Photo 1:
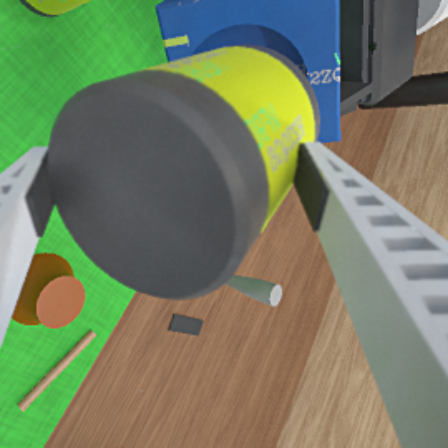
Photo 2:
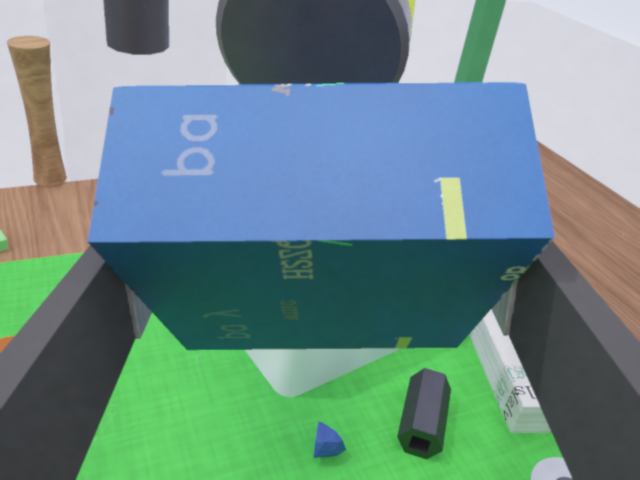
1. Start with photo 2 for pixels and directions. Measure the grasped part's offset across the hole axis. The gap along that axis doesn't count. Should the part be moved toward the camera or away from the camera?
away from the camera

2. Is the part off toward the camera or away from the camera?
toward the camera

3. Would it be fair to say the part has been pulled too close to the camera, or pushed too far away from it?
pulled

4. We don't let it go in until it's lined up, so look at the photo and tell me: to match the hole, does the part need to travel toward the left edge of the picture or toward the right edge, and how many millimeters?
Toward the left edge, 1.9 mm

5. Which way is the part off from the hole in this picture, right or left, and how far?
Right, 1.9 mm

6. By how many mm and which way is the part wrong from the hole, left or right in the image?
1.9 mm right

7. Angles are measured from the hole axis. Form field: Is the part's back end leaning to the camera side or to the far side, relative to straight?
The back end leans 16° to the far side.

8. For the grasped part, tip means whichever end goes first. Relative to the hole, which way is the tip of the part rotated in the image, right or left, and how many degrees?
Left, 10 degrees
